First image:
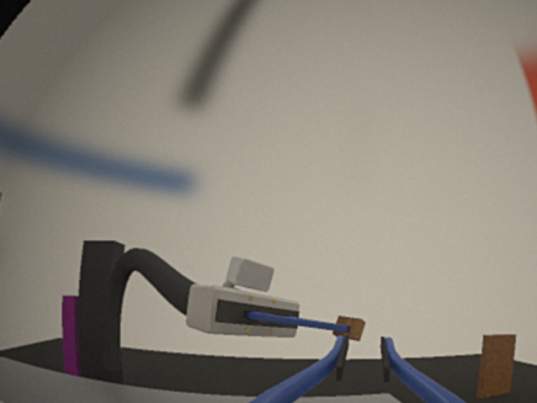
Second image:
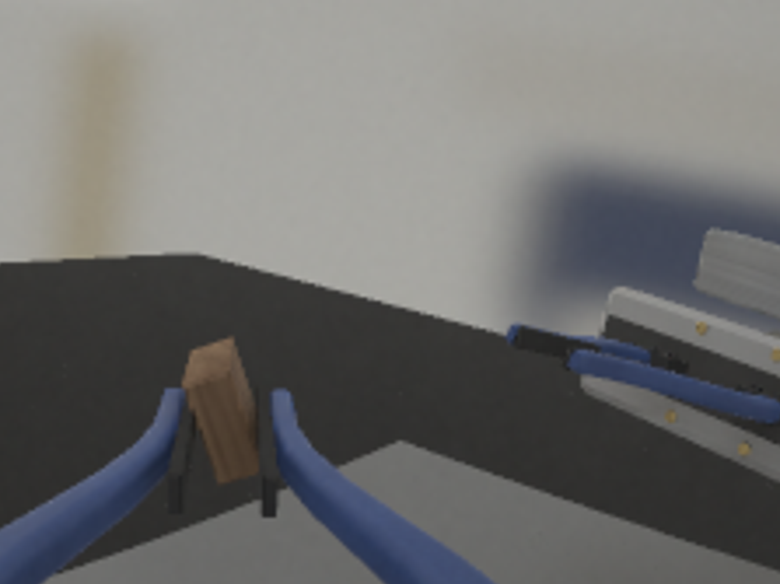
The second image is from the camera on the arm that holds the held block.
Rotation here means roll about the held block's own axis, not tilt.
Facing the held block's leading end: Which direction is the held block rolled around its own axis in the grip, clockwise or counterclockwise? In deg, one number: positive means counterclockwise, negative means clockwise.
-20
